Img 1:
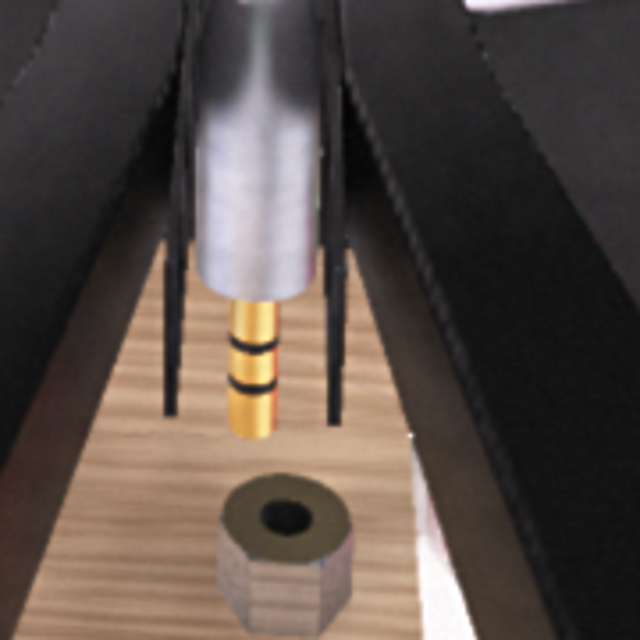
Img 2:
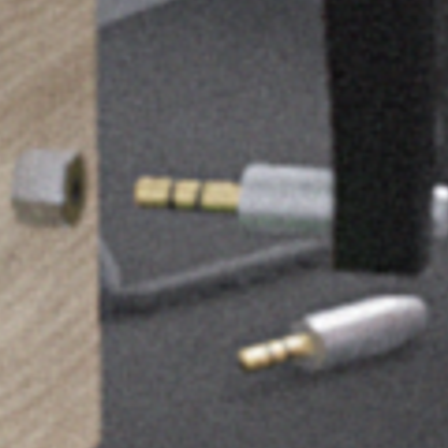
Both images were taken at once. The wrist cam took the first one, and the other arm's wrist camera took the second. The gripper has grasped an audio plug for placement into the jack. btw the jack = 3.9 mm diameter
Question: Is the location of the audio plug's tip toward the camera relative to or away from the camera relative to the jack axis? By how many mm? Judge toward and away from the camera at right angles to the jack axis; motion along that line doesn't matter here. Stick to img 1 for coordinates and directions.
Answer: 0.5 mm away
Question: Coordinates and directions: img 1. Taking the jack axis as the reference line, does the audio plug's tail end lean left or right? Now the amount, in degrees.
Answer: 0°
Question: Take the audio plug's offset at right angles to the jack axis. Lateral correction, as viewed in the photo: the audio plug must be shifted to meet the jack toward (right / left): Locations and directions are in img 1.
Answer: Right
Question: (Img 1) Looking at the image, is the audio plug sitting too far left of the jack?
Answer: Yes
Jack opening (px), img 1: (286, 517)
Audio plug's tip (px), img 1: (251, 428)
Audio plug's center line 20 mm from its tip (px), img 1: (257, 191)
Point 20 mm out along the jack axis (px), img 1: (293, 287)
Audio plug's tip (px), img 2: (138, 193)
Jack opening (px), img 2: (75, 190)
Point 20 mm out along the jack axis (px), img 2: (232, 201)
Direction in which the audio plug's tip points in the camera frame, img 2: [-0.90, -0.11, 0.42]
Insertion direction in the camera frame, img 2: [-0.90, -0.11, 0.42]
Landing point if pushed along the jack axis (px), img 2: (82, 189)
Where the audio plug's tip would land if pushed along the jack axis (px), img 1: (249, 510)
